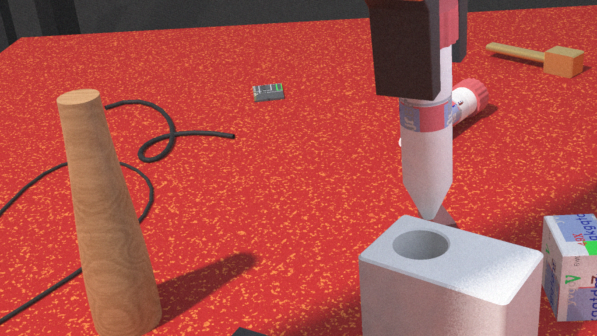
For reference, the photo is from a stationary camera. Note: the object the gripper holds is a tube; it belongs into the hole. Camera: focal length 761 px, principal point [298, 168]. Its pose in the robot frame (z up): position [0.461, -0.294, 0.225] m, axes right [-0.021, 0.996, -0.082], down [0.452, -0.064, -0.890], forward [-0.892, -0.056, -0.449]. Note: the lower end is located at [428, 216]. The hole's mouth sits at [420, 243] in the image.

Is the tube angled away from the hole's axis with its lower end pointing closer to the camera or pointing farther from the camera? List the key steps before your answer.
If it were straight, the tube would be seen about 59° from end-on
It's seen about 55° from end-on
Its top leans 59 - 55 = 4° closer to the camera, so its lower end points farther from the camera
=> Farther

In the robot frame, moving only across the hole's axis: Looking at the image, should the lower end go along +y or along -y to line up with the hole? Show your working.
Move right ≈ -3.7 mm, along [0.12, 0.99, 0.00]
Move farther from the camera ≈ -12.0 mm, along [-0.99, 0.12, 0.00]
y: -3.7 × 0.99 + -12.0 × 0.12 = -5.1 mm
=> -y

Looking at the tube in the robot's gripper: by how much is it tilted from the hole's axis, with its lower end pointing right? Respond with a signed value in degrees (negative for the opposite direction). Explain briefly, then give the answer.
Lower end at [428, 216]
50 mm back along its center line: [425, 113]
If it were straight, that would be at [427, 109]
The difference has a component of 2.3 px left
At about 2.54 px/mm, that's 2.3 / 2.54 = 0.9 mm
Its top leans asin(0.9 / 50) = 1° that way, so its lower end points right
=> 1

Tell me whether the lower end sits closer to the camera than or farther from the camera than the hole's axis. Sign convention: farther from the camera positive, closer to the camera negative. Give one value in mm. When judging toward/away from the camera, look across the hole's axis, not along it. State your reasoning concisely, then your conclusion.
Lower end at [428, 216], hole at [420, 243]
Gap along the axis ≈ 5.8 mm
Pushed straight in, it lands at [428, 228]
Its miss has a component of 15.0 px farther from the camera
Scale that way ≈ 1.25 px/mm
Offset = 15.0 / 1.25 = 12.0 mm
=> 12.0

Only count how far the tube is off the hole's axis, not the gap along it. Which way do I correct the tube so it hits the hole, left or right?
left

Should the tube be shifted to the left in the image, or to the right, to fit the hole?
It should be shifted to the left.

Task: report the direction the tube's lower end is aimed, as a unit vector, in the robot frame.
[-0.07, 0.03, -1.00]

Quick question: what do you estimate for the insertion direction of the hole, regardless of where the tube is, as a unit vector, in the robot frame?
[0.00, 0.00, -1.00]

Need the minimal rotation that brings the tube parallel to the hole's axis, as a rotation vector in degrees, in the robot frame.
[-2, -4, 0]
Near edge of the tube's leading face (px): [428, 220]
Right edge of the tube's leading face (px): [434, 216]
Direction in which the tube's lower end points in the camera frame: [0.11, 0.85, 0.51]
